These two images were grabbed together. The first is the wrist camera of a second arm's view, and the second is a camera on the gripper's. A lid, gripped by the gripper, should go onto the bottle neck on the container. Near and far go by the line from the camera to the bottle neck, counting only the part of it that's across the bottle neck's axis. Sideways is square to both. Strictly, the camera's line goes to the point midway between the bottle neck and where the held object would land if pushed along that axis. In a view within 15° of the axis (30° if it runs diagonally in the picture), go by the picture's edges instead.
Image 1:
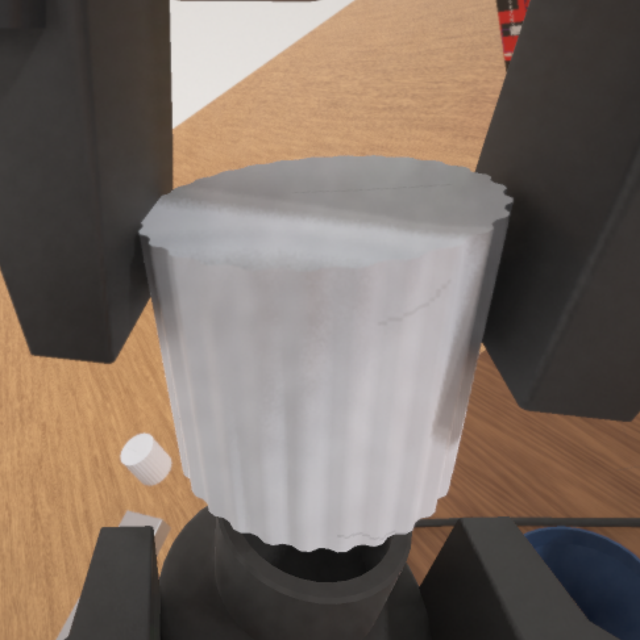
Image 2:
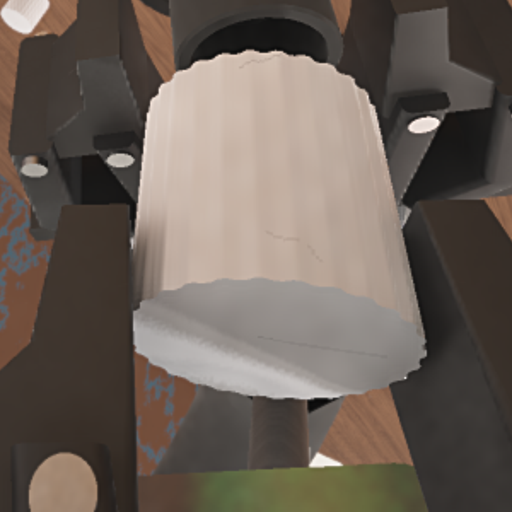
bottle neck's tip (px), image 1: [311, 505]
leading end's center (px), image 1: [308, 439]
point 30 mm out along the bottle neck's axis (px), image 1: [365, 288]
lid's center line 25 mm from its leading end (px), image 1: [309, 205]
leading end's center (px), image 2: [257, 127]
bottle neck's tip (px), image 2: [258, 62]
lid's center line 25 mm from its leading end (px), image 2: [268, 340]
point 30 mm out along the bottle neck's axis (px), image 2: [304, 293]
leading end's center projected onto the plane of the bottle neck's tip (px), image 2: [245, 59]
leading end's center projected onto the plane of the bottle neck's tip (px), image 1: [296, 498]
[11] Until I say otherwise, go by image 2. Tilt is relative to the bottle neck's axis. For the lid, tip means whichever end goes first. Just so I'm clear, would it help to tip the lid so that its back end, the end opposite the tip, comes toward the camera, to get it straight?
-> No
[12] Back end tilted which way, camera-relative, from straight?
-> Toward the camera.
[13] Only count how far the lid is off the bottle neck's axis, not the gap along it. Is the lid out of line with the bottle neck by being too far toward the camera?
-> Yes
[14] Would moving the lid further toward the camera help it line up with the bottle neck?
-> No
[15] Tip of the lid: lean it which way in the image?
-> Left
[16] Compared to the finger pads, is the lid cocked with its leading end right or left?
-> right
